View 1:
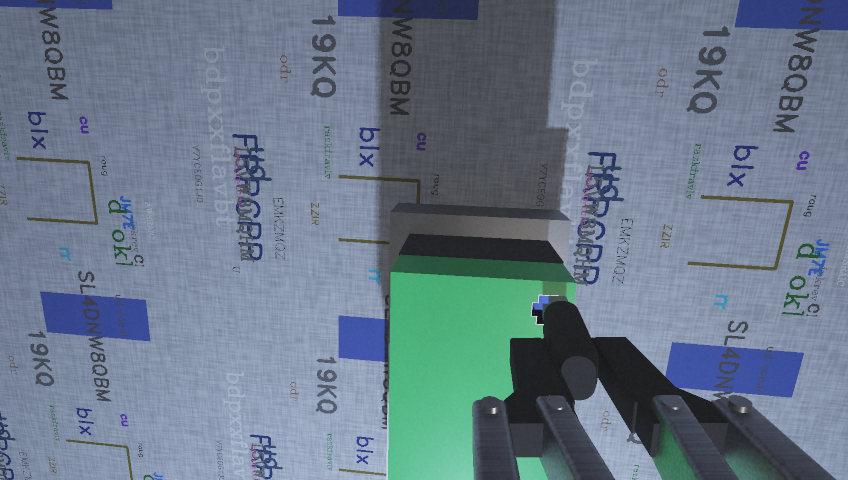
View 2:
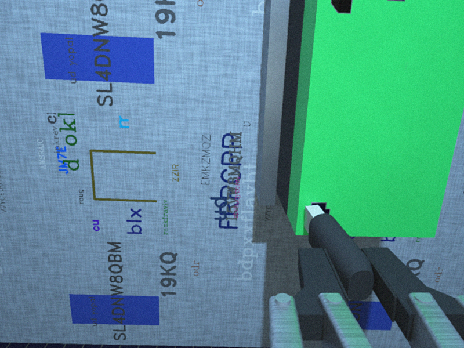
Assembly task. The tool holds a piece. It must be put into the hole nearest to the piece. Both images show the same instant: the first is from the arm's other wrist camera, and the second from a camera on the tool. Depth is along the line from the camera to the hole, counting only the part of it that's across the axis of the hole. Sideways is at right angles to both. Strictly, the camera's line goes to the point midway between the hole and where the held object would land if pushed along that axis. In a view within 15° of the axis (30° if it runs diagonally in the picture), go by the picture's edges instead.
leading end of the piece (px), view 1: (556, 309)
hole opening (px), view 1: (546, 310)
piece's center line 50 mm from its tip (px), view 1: (575, 370)
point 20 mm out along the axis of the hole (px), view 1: (556, 332)
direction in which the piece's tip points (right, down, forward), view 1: [0.18, -0.19, 0.96]
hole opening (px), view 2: (317, 214)
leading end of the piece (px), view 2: (310, 215)
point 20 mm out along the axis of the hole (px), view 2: (329, 232)
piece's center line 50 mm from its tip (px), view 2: (354, 277)
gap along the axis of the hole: 0.7 mm
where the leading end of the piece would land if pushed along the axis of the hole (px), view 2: (310, 215)
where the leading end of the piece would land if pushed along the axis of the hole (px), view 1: (556, 309)
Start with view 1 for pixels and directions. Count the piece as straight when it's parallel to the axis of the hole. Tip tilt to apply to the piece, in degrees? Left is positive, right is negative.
+3°
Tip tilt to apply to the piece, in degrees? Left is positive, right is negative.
+3°
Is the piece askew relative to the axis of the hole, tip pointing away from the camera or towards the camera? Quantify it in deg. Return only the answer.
away, 5°
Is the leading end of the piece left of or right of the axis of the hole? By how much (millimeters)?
right, 3.5 mm
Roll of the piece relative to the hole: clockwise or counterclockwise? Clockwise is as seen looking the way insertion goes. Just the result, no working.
counterclockwise
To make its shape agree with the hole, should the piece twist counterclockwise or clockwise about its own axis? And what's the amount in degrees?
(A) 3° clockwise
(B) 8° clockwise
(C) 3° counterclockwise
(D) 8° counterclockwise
A
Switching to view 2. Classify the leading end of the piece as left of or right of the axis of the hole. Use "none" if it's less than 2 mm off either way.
left
